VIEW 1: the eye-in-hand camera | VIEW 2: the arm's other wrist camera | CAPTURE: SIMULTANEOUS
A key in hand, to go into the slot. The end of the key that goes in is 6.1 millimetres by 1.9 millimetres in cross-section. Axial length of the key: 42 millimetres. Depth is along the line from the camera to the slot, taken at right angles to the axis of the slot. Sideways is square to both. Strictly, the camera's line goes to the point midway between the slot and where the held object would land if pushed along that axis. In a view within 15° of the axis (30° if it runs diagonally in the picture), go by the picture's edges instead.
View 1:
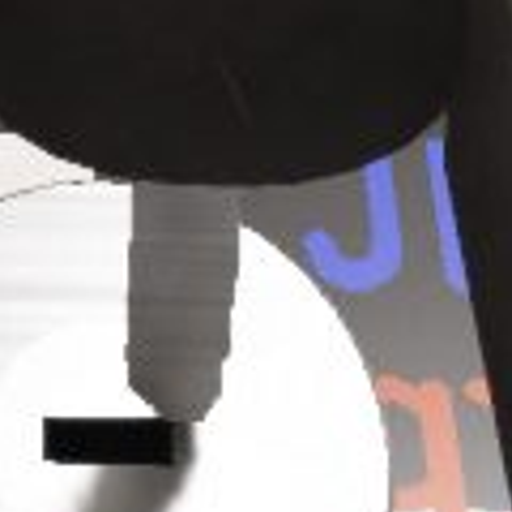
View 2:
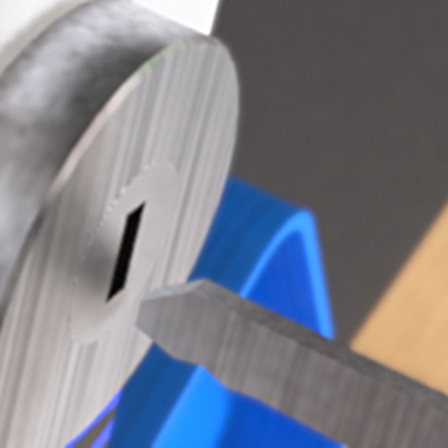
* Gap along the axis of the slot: 1.7 mm
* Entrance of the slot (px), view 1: [108, 441]
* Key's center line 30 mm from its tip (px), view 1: [210, 35]
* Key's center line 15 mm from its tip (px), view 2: [360, 411]
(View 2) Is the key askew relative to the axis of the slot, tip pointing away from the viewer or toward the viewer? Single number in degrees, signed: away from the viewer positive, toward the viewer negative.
0
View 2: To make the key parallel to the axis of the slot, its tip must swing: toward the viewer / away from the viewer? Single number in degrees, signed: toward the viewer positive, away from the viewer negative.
0
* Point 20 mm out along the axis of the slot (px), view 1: [116, 218]
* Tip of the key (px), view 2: [145, 306]
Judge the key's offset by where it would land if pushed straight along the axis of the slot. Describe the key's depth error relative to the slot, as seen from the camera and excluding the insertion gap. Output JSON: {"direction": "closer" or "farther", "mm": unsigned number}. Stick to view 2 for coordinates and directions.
{"direction": "farther", "mm": 3.2}
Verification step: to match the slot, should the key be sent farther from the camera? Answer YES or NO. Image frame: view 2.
NO
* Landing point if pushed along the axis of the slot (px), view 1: [183, 418]
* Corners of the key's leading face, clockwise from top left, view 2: [140, 300], [156, 287], [149, 312], [134, 325]
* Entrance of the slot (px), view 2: [125, 251]
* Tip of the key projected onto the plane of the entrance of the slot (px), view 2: [122, 295]
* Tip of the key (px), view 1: [184, 401]
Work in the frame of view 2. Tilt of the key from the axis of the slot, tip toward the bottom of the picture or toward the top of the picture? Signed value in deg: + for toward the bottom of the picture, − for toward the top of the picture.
0
